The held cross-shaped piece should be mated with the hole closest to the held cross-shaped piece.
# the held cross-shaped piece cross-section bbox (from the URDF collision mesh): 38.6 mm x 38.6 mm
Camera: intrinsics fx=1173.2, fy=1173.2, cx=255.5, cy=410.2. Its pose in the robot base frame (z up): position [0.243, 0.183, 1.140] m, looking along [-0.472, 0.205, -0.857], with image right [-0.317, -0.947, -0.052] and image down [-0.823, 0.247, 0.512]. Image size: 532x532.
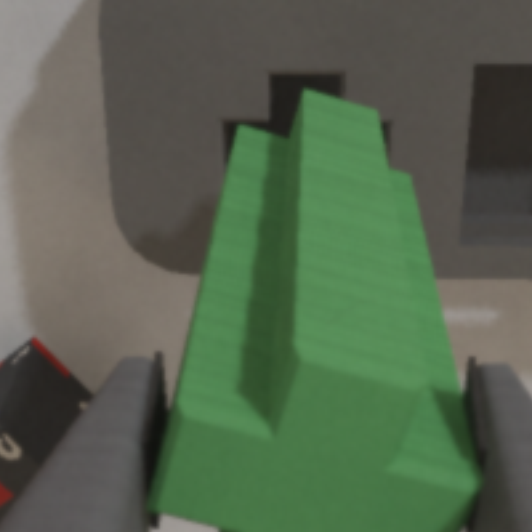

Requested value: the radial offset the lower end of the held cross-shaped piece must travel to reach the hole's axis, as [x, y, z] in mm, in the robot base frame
[-1.8, 3.3, 0.0]

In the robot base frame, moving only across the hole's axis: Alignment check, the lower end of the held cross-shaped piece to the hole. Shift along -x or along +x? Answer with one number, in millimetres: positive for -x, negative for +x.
1.8

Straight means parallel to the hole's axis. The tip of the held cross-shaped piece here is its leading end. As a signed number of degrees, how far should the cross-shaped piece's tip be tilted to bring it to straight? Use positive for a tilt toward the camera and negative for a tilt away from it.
+2.6°

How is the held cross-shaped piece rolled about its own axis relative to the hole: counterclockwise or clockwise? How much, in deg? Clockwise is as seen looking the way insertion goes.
16.2° clockwise

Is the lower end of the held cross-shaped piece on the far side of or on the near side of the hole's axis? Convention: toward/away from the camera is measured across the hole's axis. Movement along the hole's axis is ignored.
Near side

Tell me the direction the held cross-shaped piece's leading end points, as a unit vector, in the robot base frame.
[-0.04, 0.02, -1.00]

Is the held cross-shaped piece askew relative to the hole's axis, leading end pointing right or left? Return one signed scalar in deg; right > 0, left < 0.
-0.3

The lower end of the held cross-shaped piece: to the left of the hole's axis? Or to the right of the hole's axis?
Right

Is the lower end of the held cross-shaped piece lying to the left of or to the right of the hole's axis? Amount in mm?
2.6 mm right

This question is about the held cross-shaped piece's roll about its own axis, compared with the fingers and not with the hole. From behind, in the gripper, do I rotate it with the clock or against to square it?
against

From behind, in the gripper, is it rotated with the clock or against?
with

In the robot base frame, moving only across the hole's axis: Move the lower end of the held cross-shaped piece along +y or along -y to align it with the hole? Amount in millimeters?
3.3 mm +y
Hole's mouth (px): [303, 157]
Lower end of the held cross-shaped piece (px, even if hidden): [313, 182]
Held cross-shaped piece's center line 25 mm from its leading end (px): [313, 220]
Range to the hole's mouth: 28.9 cm
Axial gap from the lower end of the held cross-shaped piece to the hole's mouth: 25.4 mm
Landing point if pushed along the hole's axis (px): [314, 146]
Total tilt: 2.6°
